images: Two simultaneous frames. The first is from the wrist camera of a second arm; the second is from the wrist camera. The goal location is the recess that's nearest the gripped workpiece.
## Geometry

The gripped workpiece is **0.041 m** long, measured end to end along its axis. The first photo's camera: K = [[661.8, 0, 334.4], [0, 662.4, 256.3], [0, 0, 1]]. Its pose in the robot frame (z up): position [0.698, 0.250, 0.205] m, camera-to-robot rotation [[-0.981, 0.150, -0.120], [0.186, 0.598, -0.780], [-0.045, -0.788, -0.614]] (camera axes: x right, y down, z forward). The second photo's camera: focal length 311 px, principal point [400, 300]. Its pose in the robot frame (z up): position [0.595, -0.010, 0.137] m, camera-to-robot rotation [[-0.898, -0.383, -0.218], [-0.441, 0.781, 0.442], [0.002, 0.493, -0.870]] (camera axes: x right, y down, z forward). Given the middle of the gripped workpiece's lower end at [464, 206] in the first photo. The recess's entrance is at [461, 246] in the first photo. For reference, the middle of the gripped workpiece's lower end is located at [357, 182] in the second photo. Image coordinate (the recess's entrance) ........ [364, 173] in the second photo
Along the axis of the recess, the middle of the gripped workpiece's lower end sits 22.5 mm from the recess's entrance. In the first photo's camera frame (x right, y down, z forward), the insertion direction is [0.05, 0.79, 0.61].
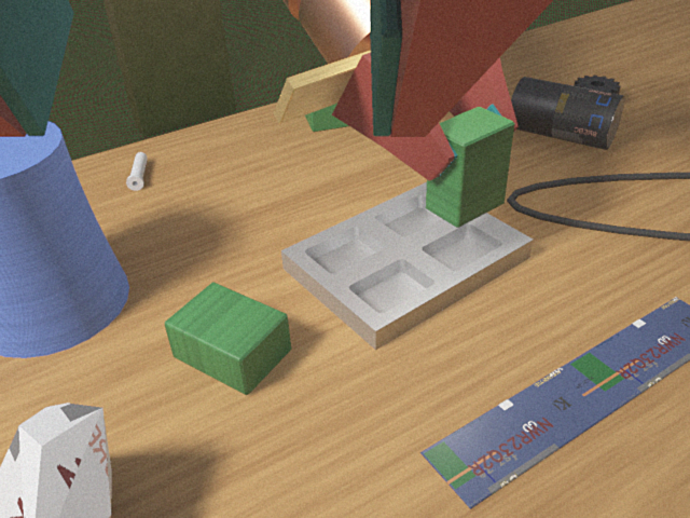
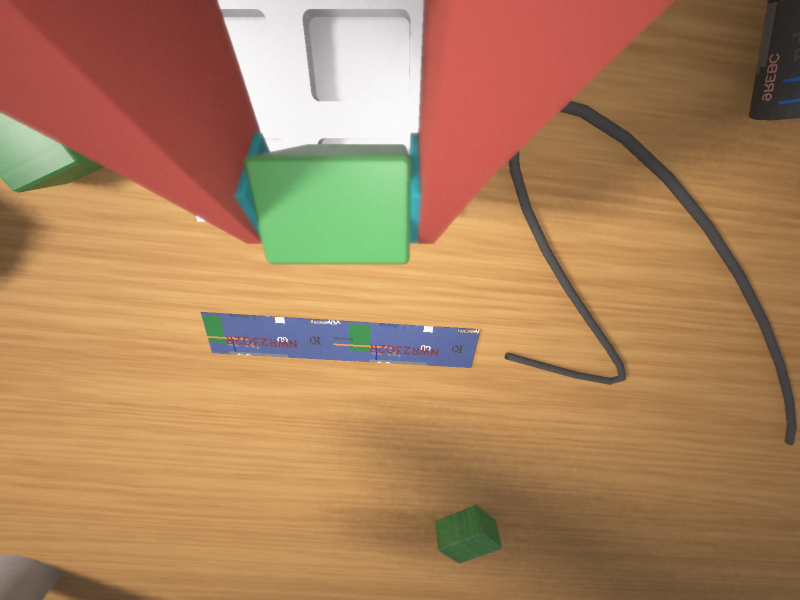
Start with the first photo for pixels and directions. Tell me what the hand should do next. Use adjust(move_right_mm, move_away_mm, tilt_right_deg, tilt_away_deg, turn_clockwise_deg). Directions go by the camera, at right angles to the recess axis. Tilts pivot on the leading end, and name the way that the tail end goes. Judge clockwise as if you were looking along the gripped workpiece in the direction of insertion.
adjust(0.3, -0.3, 0, 0, 0)
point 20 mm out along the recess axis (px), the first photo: [465, 211]
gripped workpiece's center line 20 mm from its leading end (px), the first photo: [468, 168]
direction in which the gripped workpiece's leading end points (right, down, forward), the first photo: [0.05, 0.79, 0.61]
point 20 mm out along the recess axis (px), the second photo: [358, 182]
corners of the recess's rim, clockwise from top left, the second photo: [316, 138], [408, 138], [408, 205], [324, 205]
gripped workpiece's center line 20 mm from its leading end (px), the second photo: [348, 194]
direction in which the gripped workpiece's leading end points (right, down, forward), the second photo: [0.00, -0.49, 0.87]
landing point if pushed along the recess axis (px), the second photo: [364, 172]
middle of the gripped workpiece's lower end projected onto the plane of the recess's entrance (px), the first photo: [461, 245]
